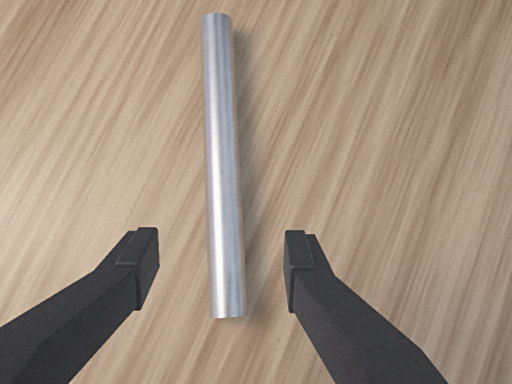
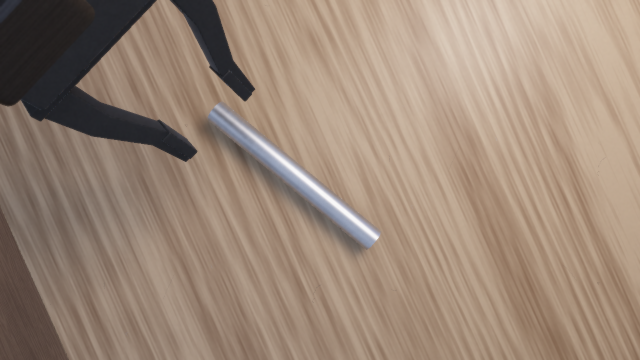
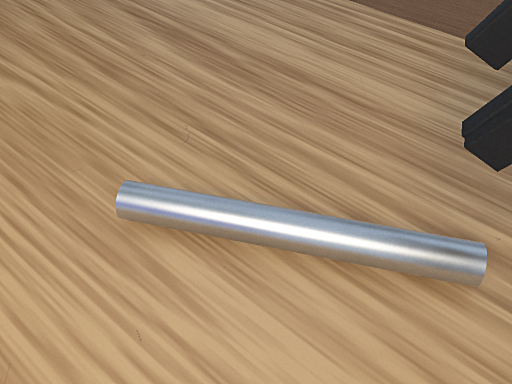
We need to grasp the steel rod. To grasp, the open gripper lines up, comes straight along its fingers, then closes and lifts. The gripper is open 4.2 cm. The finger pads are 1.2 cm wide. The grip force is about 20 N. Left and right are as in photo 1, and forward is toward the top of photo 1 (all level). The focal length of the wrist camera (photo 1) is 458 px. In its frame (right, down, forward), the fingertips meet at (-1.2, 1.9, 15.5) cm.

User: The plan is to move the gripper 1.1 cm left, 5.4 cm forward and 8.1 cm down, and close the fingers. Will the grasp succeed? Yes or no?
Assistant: Yes
